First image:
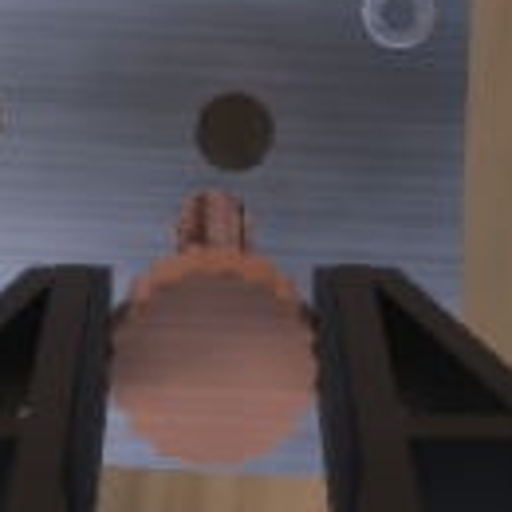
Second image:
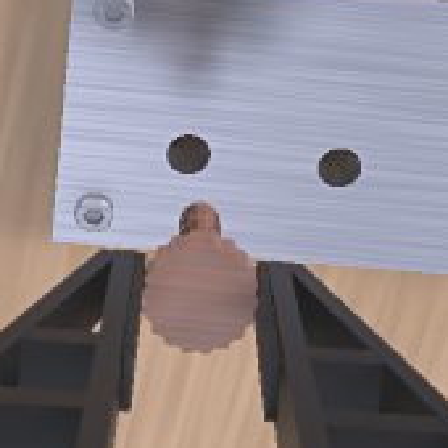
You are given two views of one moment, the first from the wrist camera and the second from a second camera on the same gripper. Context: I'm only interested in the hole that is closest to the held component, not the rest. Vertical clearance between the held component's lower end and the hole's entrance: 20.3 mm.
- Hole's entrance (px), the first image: [234, 132]
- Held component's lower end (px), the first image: [212, 223]
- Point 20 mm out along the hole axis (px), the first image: [225, 189]
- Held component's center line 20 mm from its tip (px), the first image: [212, 363]
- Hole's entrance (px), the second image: [188, 154]
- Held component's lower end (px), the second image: [200, 220]
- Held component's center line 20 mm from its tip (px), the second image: [200, 296]
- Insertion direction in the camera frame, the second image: [-0.03, -0.31, 0.95]
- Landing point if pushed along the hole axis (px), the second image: [195, 140]
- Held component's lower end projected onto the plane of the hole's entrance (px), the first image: [223, 160]
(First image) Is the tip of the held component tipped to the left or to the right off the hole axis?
Left
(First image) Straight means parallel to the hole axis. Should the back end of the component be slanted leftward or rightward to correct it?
It should be slanted leftward.
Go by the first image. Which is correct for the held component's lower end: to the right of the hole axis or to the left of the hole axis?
Left
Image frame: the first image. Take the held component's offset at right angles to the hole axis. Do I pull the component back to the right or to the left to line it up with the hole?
right
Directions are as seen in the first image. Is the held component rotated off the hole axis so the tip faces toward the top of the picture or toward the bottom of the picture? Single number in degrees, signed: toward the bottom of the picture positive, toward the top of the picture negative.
-9
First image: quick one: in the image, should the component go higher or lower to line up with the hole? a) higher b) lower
a
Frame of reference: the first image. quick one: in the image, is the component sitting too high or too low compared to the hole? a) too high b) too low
b
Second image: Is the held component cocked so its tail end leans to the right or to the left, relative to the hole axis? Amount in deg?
Left, 1°
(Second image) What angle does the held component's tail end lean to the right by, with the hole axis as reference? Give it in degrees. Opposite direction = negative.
-1
